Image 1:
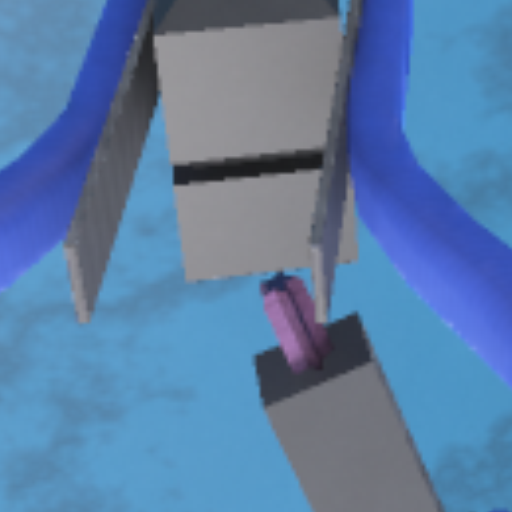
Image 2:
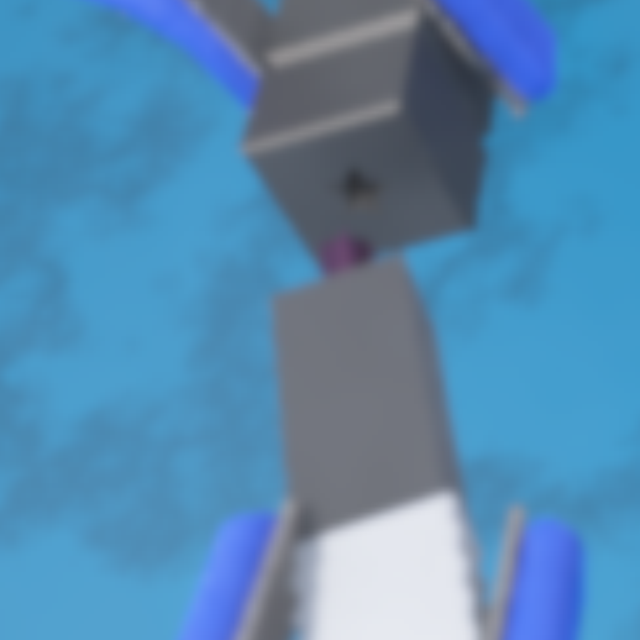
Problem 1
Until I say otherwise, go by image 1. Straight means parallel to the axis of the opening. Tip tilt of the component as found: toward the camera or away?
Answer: As found, the tip is tilted 4° away from the camera.
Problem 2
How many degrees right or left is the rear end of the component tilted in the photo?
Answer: 15° right.
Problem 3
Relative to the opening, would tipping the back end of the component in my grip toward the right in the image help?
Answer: No
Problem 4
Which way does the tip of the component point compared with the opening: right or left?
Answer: Left
